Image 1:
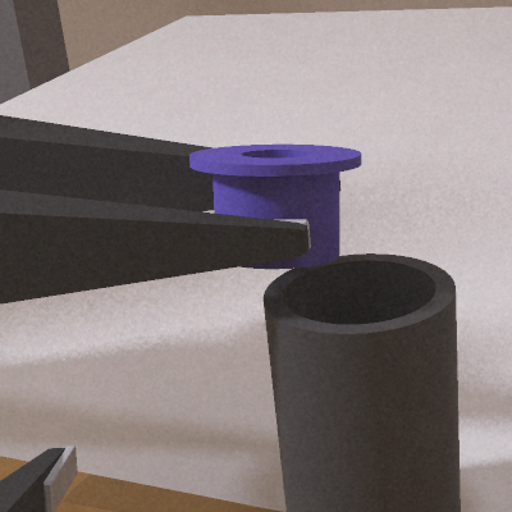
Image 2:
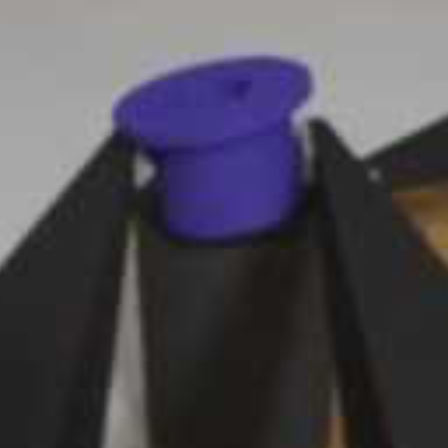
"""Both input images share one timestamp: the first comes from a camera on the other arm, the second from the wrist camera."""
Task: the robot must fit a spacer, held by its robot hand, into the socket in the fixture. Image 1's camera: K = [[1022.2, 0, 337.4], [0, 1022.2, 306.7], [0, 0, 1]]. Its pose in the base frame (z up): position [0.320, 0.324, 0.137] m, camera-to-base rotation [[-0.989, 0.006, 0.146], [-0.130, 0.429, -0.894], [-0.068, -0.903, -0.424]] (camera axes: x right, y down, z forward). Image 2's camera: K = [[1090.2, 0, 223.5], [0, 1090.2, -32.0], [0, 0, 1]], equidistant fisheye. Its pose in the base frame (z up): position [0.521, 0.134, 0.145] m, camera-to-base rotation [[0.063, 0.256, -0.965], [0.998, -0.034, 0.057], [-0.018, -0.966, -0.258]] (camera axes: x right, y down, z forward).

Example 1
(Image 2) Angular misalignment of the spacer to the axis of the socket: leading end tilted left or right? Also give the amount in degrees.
Right, 10°
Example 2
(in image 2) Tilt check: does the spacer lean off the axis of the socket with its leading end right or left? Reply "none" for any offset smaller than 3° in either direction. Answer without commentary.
Right
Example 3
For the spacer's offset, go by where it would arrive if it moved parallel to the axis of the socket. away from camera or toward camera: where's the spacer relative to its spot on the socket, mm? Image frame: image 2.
toward camera, 15.6 mm
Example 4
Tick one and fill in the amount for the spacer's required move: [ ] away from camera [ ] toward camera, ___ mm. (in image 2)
Away from camera, 15.6 mm
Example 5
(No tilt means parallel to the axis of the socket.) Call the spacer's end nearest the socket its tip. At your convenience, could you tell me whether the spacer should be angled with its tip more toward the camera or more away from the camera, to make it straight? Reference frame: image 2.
Away
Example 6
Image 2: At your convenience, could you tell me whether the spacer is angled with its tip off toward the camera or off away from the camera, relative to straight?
Toward
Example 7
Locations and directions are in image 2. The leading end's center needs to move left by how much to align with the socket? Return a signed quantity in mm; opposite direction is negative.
-0.2
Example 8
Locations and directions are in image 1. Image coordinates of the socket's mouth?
x=359, y=290
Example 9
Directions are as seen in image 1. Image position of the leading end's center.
x=277, y=255
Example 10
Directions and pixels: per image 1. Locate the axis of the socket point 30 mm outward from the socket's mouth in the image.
x=349, y=139
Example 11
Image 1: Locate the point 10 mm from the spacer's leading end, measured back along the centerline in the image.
x=276, y=203
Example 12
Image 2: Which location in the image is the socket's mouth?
x=235, y=197
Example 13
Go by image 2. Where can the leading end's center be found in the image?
x=234, y=201
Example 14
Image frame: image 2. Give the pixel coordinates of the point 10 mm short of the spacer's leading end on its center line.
x=222, y=147
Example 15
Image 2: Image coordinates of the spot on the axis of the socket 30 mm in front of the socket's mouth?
x=233, y=40
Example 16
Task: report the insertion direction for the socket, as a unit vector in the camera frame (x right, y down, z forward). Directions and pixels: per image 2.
[0.02, 0.97, 0.26]
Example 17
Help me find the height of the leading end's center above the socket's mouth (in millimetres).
7.1 mm
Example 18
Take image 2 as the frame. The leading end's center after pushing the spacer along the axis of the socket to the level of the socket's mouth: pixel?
x=235, y=239
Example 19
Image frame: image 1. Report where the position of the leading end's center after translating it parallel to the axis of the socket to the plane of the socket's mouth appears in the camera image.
x=281, y=288
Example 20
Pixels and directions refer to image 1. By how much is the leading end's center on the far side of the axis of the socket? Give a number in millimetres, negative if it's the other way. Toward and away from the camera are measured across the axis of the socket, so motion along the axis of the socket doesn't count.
4.0
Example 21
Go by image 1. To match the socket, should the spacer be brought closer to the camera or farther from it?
Closer
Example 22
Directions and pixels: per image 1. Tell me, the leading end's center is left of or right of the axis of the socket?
Left
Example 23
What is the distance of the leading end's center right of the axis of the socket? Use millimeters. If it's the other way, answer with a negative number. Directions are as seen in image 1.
-15.1
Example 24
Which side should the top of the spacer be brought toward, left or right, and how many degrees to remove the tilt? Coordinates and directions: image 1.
Left, 4°
